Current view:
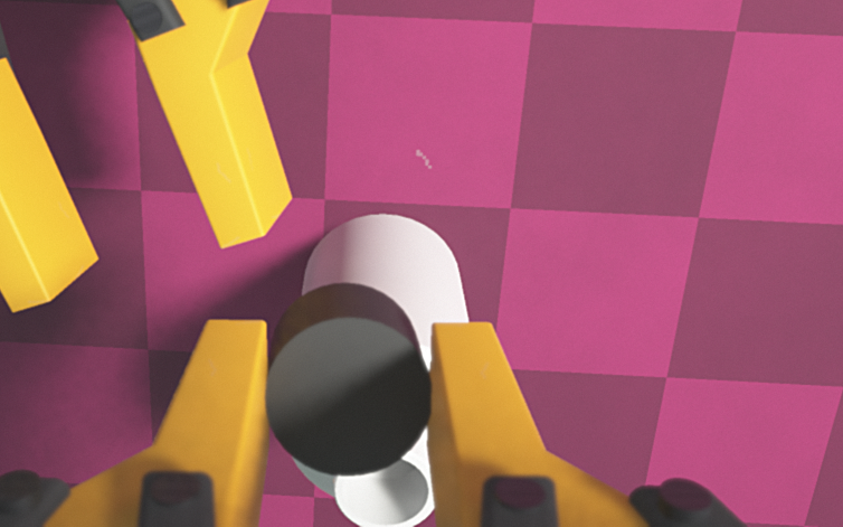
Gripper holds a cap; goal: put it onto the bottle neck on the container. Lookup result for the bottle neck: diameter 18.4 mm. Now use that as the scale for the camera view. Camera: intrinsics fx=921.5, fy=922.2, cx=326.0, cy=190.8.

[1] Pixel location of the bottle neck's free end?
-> (385, 491)
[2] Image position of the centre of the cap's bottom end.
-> (344, 353)
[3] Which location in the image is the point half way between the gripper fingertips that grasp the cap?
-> (348, 386)
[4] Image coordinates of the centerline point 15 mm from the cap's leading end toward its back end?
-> (348, 394)
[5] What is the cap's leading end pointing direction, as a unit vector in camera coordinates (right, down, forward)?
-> [-0.02, -0.18, 0.98]
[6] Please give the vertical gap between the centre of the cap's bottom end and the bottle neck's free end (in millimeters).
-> 14 mm
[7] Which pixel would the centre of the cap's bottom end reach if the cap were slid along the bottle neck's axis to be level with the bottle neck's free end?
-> (346, 308)
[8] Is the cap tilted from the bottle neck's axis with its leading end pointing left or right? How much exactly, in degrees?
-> left, 4 degrees
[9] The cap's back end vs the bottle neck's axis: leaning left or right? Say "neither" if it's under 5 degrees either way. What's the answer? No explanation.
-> neither
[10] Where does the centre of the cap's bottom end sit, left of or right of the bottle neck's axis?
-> left
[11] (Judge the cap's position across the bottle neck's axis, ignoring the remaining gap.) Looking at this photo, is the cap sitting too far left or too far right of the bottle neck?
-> It's sitting too far left.
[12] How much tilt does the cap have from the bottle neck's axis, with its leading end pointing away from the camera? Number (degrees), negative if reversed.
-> 11
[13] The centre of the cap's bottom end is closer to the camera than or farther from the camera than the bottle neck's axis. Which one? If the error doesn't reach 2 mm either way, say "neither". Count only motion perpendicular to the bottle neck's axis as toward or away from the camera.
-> closer
